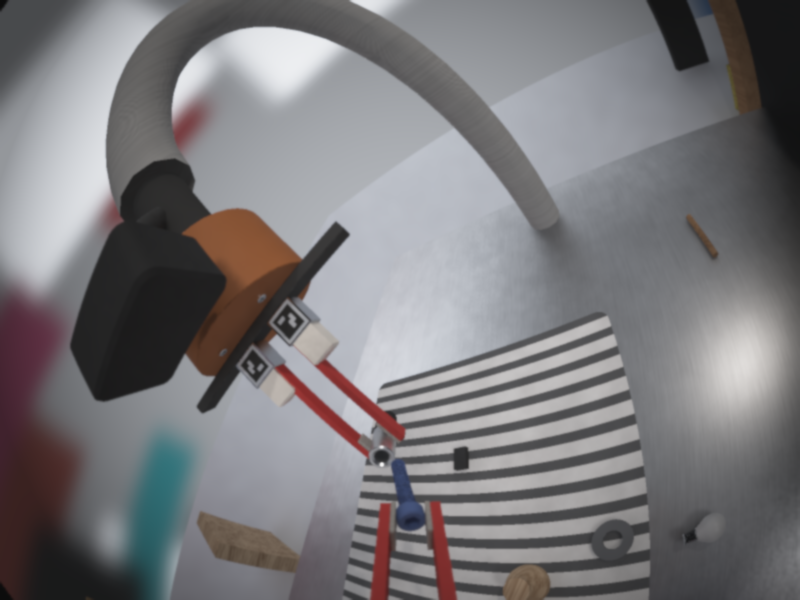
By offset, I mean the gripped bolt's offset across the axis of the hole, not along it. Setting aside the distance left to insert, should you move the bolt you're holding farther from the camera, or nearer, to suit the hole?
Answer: Farther

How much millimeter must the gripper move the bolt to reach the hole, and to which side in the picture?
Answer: 7.0 mm to the left

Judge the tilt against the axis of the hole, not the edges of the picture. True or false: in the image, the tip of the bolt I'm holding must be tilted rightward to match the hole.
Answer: True

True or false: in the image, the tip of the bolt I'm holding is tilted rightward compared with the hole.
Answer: False
